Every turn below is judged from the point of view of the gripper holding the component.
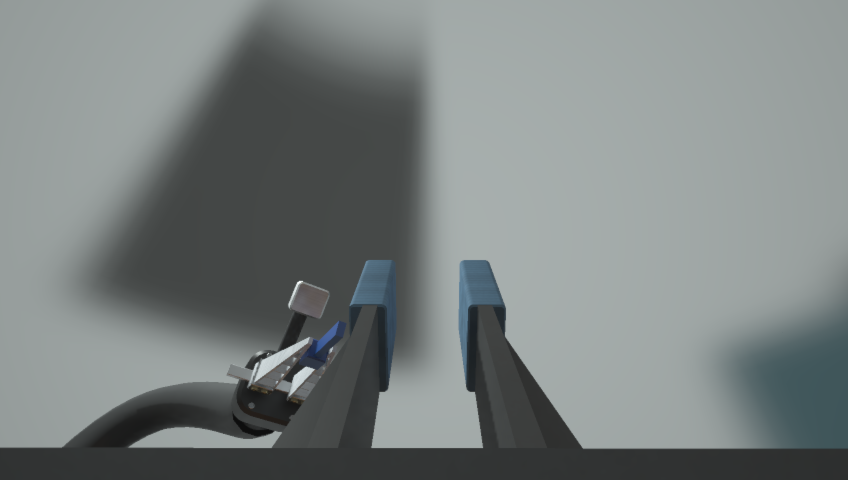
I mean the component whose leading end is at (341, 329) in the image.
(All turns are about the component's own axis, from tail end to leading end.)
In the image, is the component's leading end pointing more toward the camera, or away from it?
Toward
